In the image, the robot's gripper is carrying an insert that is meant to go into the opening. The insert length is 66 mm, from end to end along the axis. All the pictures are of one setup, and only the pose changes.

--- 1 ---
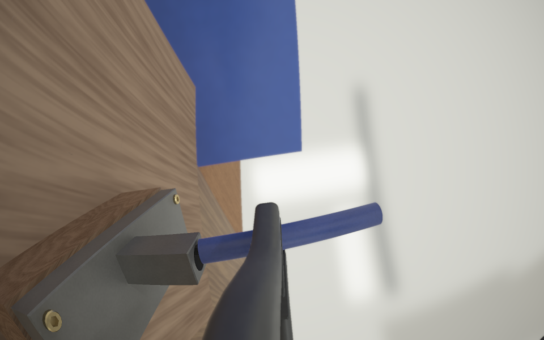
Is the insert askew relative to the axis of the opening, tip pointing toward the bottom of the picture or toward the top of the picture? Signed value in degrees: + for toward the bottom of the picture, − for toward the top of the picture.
+4.2
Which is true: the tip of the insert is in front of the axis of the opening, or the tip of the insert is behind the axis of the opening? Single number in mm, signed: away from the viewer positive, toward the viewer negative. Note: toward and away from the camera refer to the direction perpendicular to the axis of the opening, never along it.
-1
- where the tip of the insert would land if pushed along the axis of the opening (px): [197, 251]

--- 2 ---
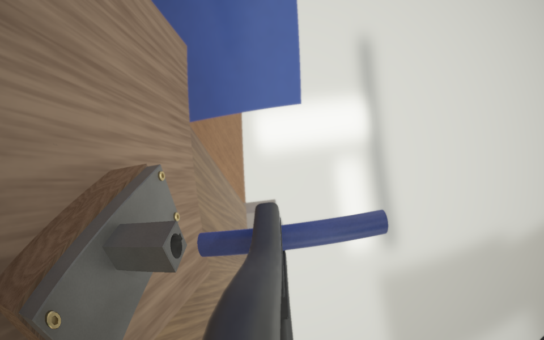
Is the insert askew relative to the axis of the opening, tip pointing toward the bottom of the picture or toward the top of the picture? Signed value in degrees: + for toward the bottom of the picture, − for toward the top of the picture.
0.0
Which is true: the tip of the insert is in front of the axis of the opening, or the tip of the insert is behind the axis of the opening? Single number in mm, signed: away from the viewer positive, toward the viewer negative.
0
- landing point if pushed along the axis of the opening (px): [176, 246]

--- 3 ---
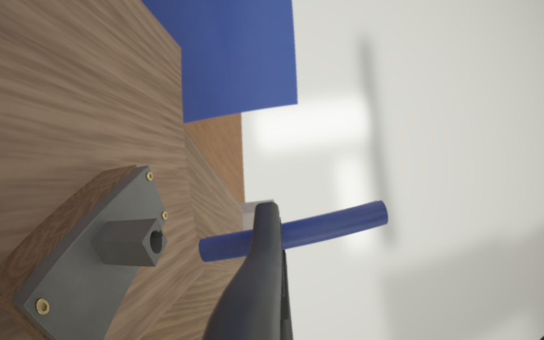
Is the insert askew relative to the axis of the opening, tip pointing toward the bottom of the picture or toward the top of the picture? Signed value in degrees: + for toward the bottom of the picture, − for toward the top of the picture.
+4.7
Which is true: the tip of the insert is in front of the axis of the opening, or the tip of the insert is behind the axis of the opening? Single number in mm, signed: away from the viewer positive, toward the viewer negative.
-2
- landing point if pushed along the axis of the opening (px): [154, 251]

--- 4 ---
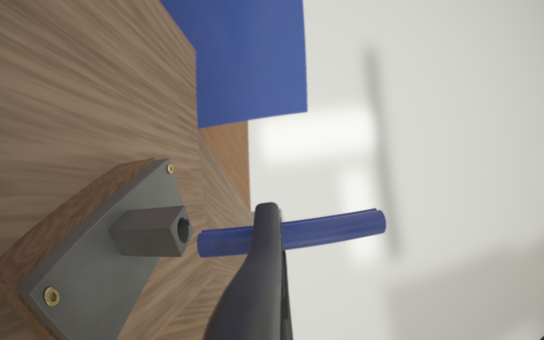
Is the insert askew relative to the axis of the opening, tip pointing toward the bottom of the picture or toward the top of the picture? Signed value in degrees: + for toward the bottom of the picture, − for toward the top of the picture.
+0.8
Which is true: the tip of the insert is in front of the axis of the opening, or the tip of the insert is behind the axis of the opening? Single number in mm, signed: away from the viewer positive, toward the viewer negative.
-2
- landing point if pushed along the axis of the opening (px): [182, 245]

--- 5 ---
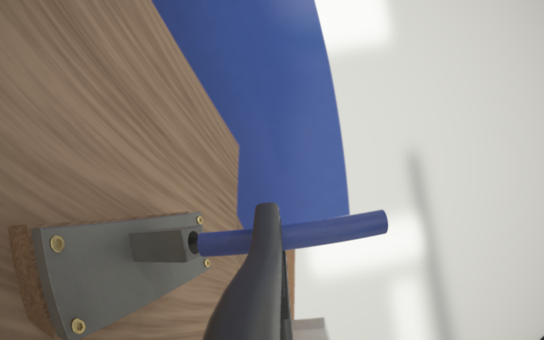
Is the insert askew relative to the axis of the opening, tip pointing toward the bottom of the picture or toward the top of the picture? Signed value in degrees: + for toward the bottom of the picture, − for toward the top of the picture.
-0.4
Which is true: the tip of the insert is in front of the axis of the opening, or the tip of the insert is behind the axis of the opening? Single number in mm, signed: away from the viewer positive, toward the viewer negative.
-8
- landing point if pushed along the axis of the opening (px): [184, 245]

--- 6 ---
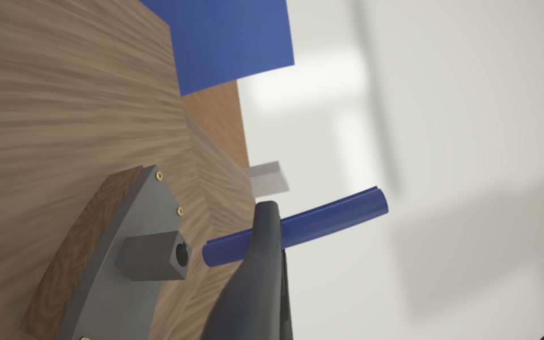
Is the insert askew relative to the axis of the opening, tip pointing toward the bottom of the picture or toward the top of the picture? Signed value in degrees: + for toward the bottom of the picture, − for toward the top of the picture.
+5.9
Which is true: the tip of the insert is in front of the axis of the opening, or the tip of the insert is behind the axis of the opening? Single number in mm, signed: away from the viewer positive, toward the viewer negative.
-1
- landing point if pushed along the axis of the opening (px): [181, 258]

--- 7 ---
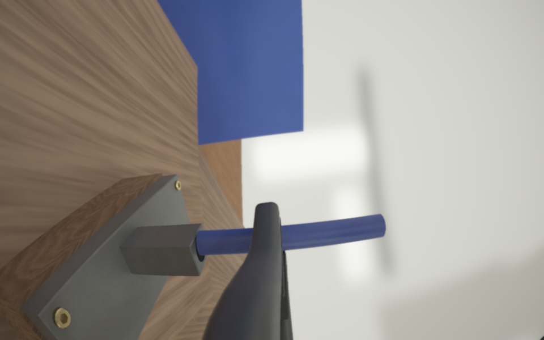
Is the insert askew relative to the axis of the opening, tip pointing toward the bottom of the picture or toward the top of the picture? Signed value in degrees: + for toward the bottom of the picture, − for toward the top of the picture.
-1.2
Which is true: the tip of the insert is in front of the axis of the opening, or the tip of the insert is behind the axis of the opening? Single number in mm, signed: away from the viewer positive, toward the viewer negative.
-2
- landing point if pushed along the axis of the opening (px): [198, 242]

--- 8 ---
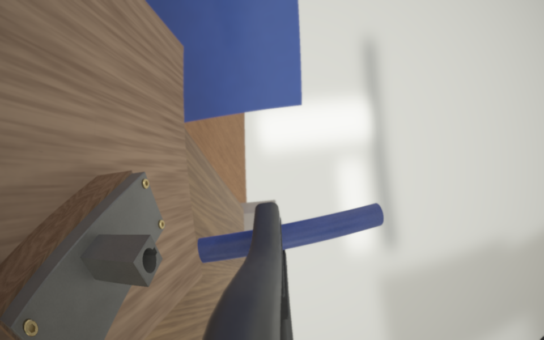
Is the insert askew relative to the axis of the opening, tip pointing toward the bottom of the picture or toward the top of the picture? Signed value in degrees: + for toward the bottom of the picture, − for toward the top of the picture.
+6.2
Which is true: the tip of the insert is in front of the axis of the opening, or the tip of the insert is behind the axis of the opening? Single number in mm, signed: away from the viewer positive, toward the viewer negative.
+1
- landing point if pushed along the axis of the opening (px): [151, 250]
